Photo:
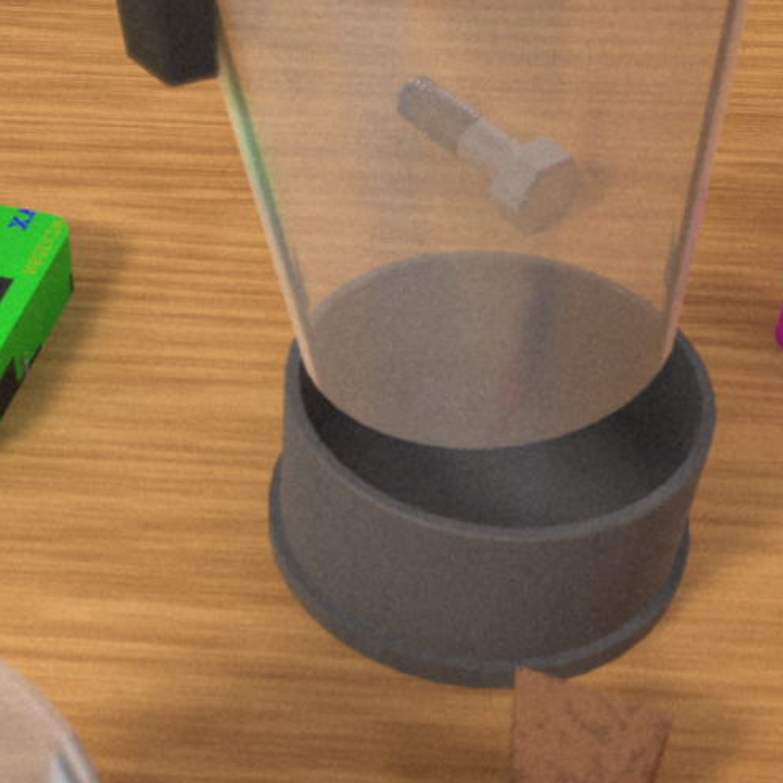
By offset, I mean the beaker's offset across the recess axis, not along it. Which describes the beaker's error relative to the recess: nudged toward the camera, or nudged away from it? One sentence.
It's nudged toward the camera.
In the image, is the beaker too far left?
Yes
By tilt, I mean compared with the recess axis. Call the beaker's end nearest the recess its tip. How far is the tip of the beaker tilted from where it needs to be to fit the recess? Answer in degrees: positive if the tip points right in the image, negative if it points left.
+9°
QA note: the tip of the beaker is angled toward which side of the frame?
Right
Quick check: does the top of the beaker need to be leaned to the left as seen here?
No.
